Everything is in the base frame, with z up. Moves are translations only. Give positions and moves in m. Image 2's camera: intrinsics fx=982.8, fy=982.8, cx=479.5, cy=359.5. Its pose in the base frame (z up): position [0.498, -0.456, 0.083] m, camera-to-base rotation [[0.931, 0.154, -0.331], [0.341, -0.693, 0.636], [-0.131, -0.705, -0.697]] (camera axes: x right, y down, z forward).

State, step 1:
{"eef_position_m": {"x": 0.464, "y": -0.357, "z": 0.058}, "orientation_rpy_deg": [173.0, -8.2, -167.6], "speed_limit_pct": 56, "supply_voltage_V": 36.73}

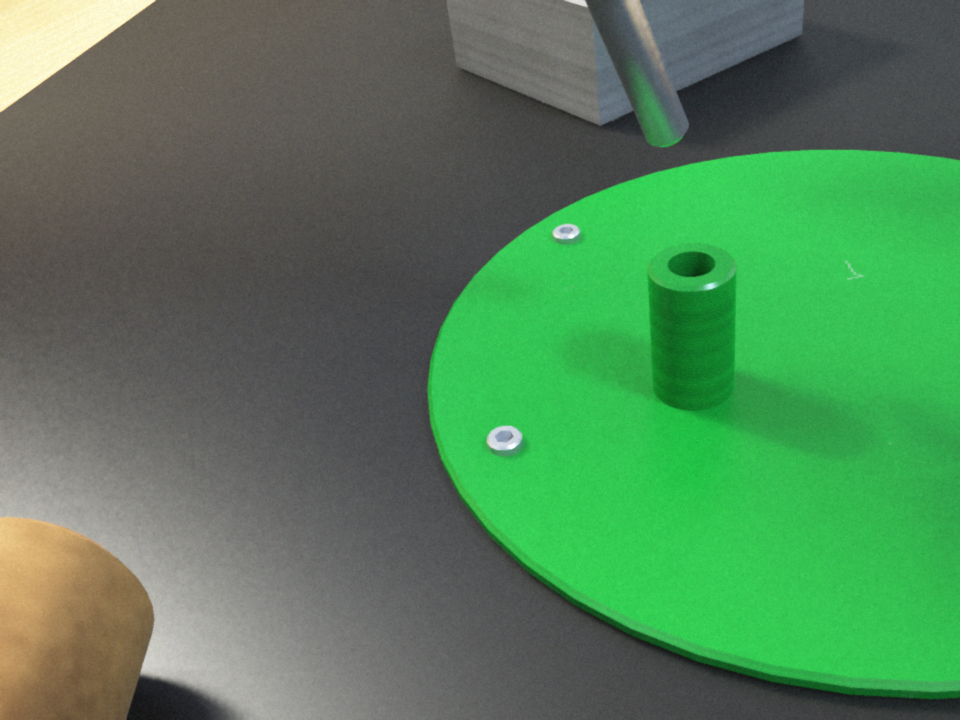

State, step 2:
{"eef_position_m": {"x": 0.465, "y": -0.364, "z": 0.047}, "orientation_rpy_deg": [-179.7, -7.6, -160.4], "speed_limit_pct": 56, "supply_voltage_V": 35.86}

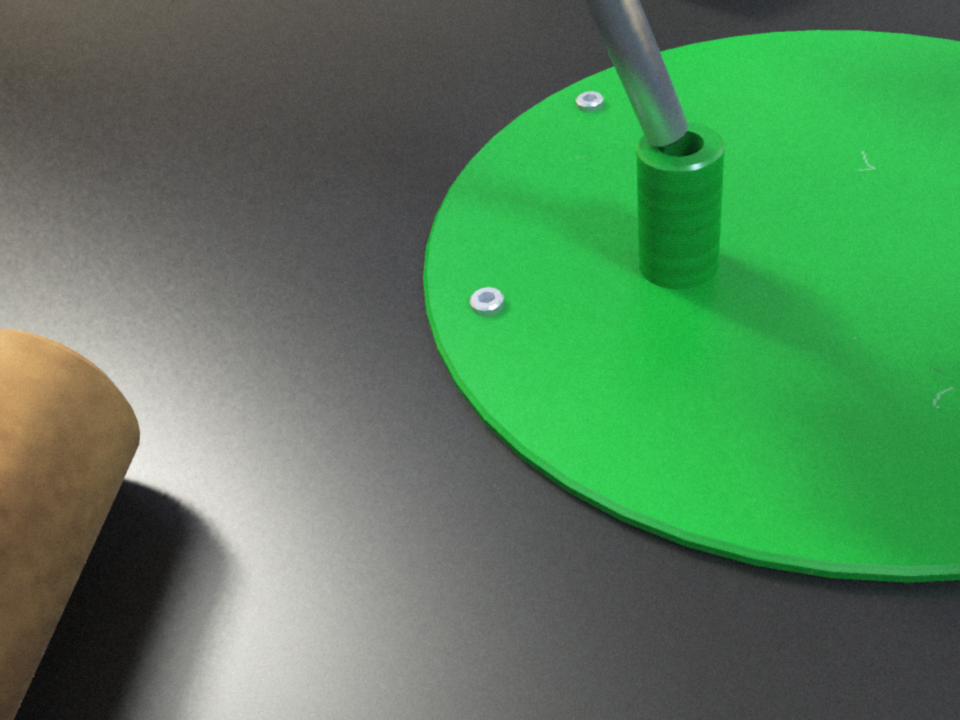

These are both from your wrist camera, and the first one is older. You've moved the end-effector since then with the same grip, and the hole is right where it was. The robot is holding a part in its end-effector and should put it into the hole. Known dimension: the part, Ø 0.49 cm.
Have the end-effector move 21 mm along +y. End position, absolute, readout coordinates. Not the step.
{"x": 0.465, "y": -0.343, "z": 0.047}
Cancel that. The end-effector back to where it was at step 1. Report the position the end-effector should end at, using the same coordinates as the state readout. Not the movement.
{"x": 0.464, "y": -0.357, "z": 0.058}
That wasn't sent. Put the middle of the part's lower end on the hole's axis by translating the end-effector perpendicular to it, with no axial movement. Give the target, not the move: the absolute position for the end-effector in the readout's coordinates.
{"x": 0.466, "y": -0.364, "z": 0.047}
